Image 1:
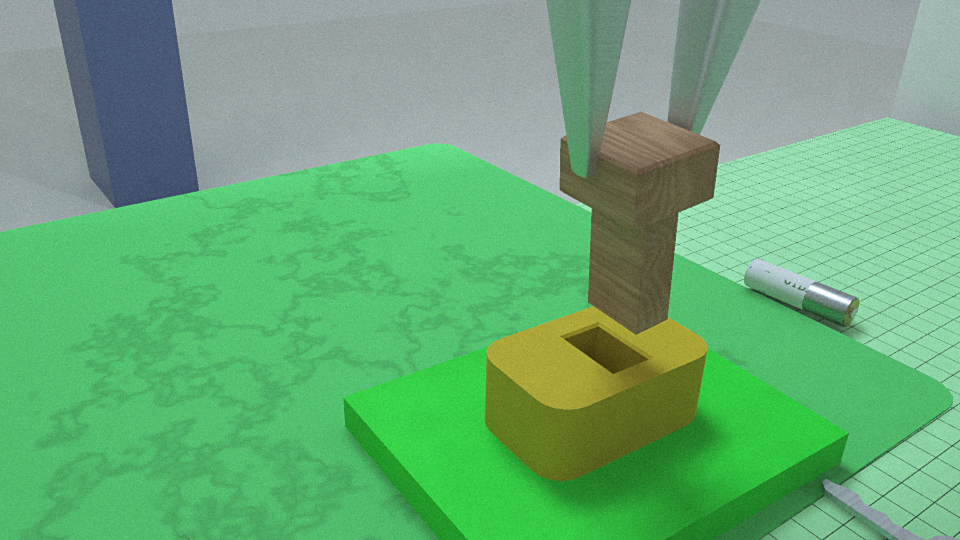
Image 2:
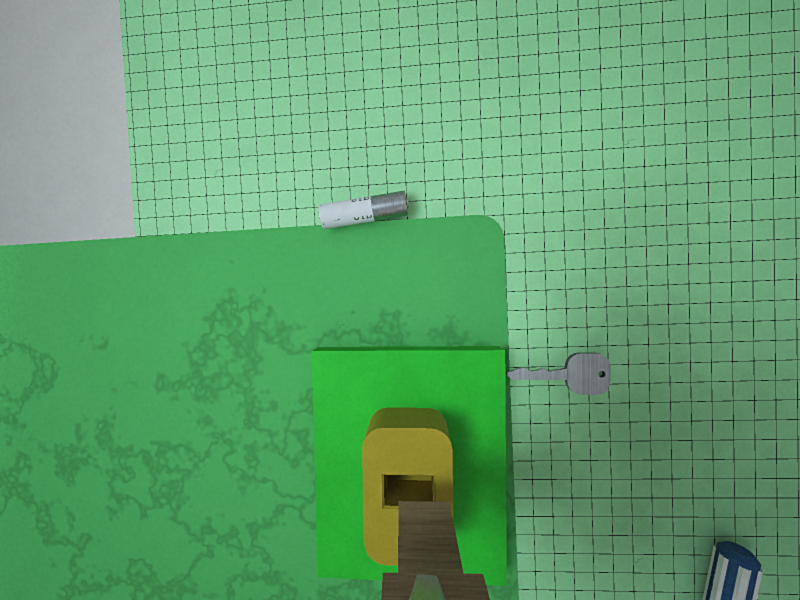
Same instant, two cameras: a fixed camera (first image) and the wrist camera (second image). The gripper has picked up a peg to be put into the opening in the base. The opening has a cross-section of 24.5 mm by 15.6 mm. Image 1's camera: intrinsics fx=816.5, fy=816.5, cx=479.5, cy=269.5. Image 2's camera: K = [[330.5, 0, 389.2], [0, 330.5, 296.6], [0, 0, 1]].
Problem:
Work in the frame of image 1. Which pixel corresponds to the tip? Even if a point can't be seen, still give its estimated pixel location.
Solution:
(626, 310)
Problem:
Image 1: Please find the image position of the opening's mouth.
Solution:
(605, 346)
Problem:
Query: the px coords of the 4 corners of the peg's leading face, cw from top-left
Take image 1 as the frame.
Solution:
(587, 302), (618, 288), (667, 319), (635, 335)
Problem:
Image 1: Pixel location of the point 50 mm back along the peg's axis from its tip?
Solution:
(637, 165)
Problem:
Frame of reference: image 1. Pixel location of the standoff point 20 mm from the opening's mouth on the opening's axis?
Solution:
(611, 293)
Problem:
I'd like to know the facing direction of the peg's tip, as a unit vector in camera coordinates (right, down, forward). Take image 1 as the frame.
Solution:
[0.04, 0.85, 0.53]
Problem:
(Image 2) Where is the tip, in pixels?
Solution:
(424, 515)
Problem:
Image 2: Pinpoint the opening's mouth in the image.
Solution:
(408, 492)
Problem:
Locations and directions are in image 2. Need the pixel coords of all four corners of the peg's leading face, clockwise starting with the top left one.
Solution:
(398, 501), (449, 501), (449, 529), (399, 528)
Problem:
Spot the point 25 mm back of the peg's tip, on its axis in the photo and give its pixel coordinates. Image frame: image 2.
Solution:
(428, 568)
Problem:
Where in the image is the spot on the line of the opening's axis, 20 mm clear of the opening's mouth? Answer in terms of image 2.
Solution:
(408, 520)
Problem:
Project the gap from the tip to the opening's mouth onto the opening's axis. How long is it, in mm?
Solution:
17.0 mm
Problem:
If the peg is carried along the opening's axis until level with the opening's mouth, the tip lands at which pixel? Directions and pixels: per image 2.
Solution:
(422, 491)
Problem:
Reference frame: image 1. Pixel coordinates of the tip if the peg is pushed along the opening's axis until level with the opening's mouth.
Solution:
(621, 355)
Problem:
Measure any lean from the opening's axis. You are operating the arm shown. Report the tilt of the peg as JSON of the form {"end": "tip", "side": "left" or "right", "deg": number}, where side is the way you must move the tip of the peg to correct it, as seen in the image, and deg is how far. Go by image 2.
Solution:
{"end": "tip", "side": "right", "deg": 2}
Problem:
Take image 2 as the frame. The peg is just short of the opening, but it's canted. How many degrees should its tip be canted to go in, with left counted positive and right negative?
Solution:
-2°
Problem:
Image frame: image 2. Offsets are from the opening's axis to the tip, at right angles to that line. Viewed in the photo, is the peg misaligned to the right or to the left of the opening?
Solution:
Right
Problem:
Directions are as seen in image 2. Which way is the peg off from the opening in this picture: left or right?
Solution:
right
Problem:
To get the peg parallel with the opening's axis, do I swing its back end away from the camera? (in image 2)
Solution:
no
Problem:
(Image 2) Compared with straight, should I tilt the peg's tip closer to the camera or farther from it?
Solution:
Farther from the camera.
